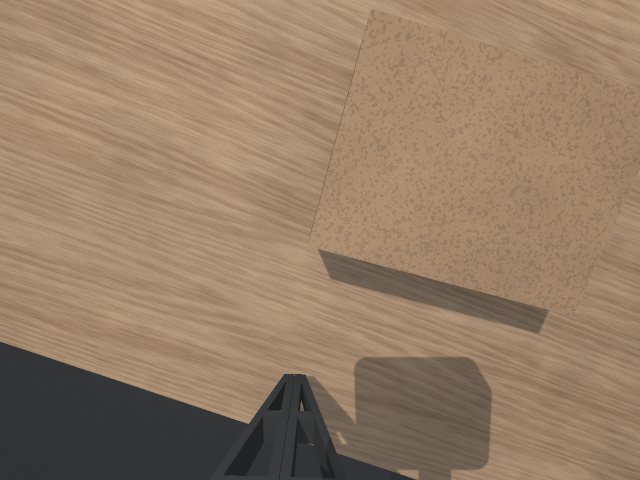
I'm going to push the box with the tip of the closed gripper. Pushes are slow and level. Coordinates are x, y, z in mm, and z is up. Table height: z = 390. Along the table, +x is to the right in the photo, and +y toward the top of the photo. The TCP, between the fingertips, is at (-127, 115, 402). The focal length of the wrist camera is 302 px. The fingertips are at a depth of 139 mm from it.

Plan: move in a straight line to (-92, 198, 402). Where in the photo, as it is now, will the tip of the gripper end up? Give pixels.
(376, 202)

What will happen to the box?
It slides, and turns clockwise by about 15° (seen from above).

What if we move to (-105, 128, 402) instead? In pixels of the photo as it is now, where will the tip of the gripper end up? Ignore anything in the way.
(341, 356)

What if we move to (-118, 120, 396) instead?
(314, 365)

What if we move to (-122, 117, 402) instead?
(304, 379)

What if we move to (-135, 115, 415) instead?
(271, 402)

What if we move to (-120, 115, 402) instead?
(309, 382)

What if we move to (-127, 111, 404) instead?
(294, 393)
